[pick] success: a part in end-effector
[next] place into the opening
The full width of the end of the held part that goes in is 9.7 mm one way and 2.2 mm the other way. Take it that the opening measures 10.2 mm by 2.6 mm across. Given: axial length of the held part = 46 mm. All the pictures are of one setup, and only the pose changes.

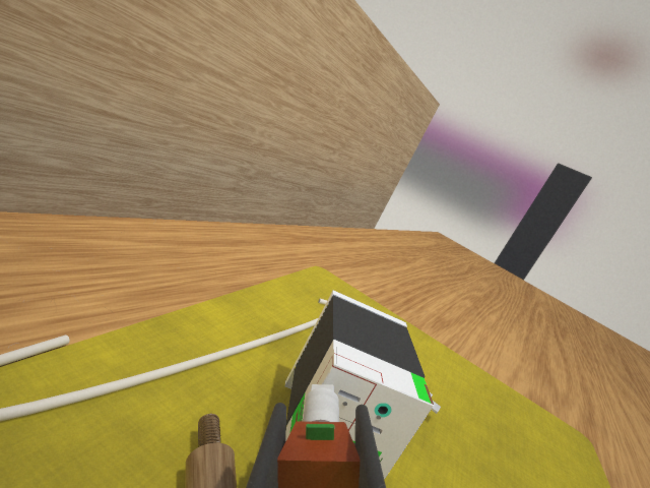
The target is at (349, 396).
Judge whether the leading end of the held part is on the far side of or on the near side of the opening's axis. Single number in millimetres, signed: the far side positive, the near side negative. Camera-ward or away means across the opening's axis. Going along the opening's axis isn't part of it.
-7
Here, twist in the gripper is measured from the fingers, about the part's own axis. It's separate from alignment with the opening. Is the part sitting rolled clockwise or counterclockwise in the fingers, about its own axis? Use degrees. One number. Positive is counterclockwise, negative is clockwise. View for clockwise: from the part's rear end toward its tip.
0
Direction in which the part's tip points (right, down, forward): [0.01, -0.28, 0.96]
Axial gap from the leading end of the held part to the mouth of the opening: 2 mm

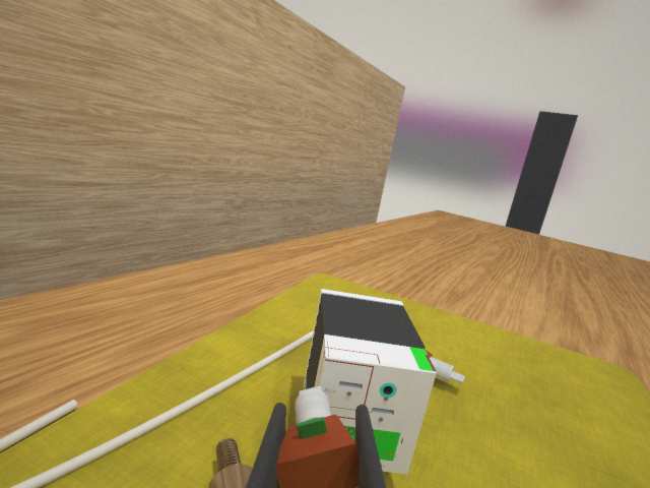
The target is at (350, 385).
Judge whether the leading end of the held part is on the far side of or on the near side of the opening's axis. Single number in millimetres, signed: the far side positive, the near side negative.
0
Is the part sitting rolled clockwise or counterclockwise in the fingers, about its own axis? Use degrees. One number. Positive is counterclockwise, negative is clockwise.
13
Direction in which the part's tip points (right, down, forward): [-0.12, -0.20, 0.97]
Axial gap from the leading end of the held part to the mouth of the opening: 1 mm

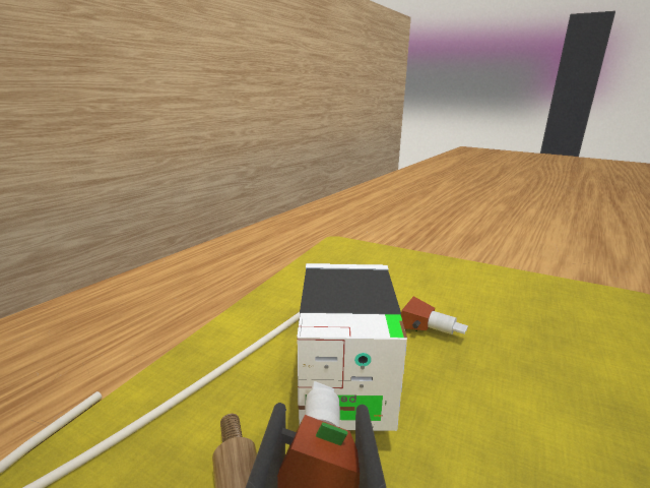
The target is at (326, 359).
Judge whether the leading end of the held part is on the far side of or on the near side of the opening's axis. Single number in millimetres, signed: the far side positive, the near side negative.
4
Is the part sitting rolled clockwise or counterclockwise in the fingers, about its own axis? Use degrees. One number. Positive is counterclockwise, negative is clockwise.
-23
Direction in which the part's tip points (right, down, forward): [0.01, -0.28, 0.96]
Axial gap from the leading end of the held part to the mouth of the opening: 13 mm

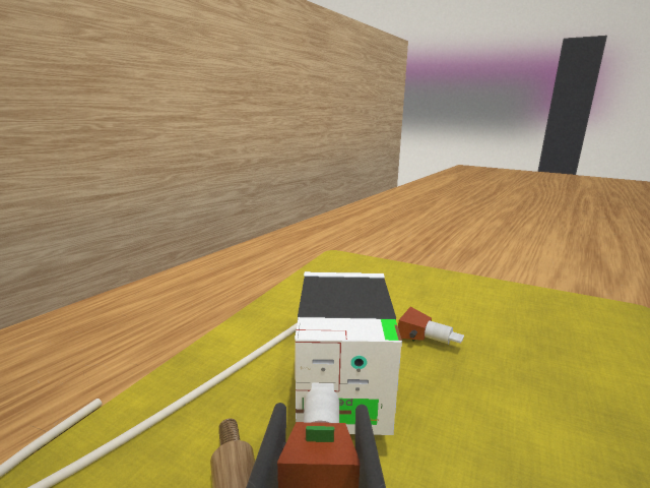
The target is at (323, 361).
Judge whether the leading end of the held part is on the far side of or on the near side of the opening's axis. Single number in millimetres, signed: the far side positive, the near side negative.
0
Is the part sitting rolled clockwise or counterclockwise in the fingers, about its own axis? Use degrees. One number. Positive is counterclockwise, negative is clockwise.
0
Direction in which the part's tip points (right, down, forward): [0.01, -0.32, 0.95]
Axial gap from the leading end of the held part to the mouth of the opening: 16 mm

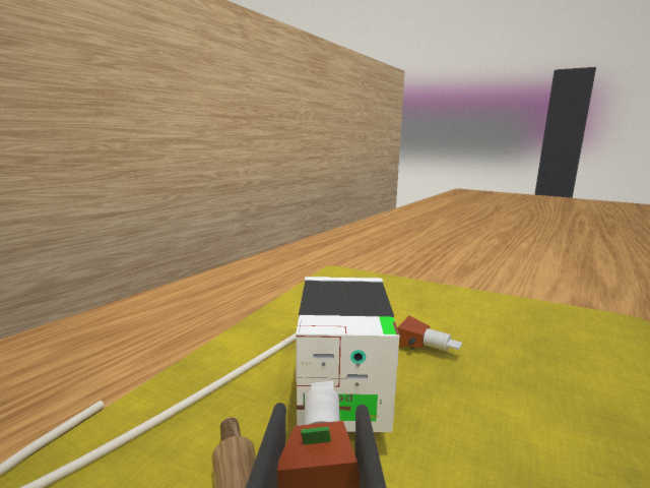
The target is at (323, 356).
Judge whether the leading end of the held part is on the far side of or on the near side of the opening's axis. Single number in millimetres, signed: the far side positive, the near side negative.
0
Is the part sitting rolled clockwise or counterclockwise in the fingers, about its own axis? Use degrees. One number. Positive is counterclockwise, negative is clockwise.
9
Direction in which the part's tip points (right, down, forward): [0.00, -0.34, 0.94]
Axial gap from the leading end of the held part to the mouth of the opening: 22 mm

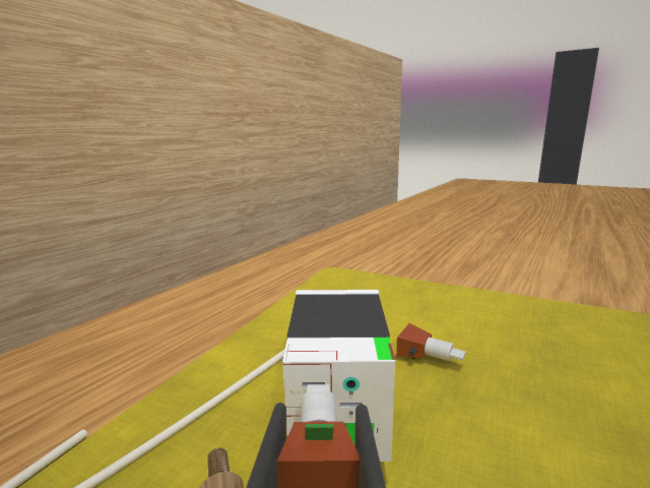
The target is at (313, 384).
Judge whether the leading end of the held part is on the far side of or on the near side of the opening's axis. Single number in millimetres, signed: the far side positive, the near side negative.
-3
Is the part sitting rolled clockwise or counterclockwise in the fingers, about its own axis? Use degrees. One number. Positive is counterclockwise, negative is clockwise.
0
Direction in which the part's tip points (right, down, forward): [-0.03, -0.28, 0.96]
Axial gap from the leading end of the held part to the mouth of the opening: 5 mm

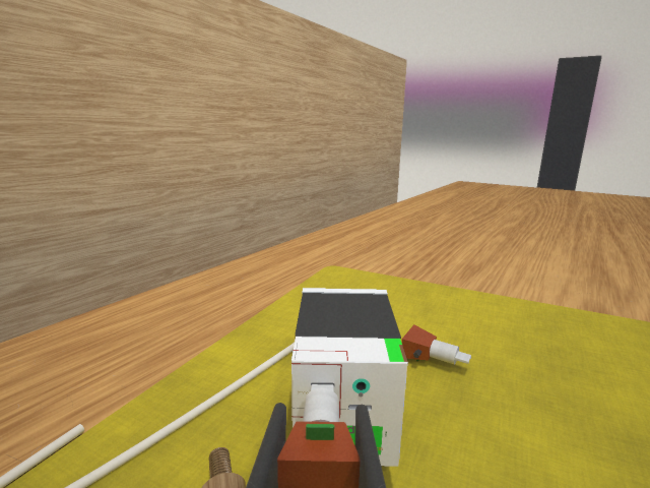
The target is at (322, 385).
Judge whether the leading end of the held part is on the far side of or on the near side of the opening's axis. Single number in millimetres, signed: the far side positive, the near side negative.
0
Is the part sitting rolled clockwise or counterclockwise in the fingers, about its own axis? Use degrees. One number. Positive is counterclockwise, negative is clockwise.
0
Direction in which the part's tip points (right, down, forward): [0.01, -0.28, 0.96]
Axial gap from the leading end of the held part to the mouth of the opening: 1 mm

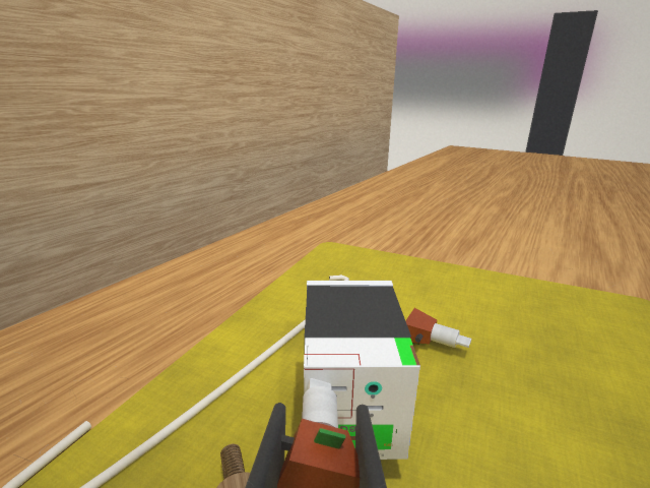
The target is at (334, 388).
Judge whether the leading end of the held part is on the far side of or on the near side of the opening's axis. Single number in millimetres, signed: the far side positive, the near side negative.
-4
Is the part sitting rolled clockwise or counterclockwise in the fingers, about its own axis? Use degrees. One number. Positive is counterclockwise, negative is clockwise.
-20
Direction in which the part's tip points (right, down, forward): [-0.03, -0.38, 0.93]
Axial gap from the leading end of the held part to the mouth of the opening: 0 mm
